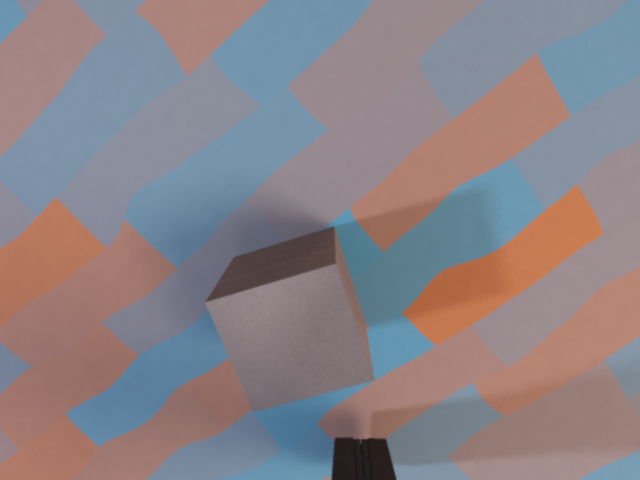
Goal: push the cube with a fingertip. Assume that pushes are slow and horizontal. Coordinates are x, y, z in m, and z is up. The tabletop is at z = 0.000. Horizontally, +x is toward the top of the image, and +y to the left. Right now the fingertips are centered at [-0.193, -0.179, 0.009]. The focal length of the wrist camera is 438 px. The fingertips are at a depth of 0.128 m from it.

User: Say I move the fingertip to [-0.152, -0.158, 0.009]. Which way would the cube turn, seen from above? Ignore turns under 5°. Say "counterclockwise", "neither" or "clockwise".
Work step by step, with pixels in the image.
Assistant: The push goes from [359, 465] to [284, 341].
In the image, it goes mostly up.
The center of mass is at [296, 312]. Projected to the push's height, it's at [298, 302].
The push's line passes left of the center of mass.
Pushing up, left of the center of mass, turns it clockwise.
Answer: clockwise

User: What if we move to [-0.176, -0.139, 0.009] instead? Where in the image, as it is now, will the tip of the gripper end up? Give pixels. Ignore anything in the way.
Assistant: [218, 414]
